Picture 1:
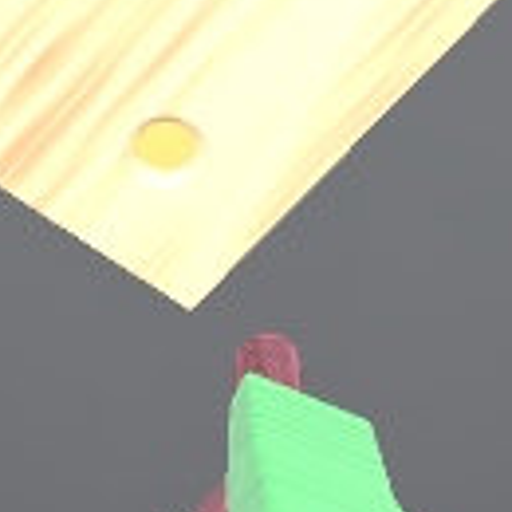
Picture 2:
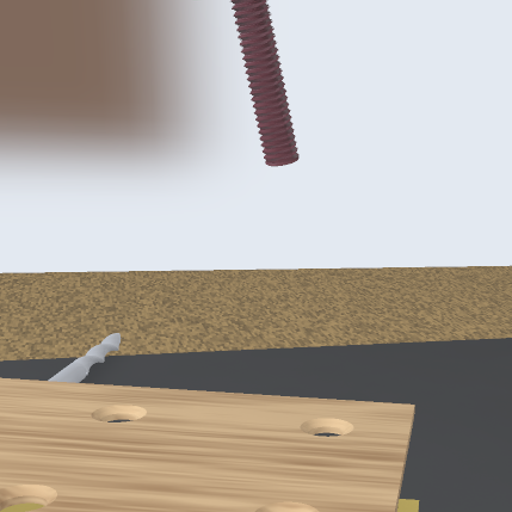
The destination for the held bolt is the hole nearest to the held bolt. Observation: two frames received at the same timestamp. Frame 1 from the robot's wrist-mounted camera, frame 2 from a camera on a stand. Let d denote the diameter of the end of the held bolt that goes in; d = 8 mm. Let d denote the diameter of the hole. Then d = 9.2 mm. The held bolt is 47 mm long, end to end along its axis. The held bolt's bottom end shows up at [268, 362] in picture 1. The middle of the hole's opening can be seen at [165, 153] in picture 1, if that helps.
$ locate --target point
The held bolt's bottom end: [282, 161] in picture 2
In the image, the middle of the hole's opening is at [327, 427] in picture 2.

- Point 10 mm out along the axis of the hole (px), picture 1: [167, 187]
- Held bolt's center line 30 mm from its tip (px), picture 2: [252, 14]
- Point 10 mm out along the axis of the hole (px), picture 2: [327, 387]
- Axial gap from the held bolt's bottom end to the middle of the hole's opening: 61.0 mm
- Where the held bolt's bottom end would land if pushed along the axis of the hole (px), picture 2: [284, 417]
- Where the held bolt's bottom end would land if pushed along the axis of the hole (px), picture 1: [237, 118]
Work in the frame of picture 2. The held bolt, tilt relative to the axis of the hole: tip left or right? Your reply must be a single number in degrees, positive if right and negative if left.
11
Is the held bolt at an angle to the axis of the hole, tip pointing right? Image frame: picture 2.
Yes
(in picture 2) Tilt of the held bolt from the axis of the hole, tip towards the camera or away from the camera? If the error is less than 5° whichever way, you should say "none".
Away
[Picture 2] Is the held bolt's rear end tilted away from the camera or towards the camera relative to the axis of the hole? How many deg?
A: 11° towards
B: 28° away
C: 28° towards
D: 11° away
A
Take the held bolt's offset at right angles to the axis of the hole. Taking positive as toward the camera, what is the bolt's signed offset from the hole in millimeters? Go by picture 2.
-6.6 mm
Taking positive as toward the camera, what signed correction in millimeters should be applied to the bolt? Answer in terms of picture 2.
+6.6 mm
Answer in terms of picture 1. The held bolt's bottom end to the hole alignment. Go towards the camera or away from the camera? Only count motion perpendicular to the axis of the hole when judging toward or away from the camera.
Away
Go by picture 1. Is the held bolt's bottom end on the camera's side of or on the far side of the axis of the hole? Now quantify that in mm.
Camera's side, 5.1 mm
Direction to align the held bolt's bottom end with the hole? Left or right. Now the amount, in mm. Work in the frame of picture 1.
Left, 11.3 mm
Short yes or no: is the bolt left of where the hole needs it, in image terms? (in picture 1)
No
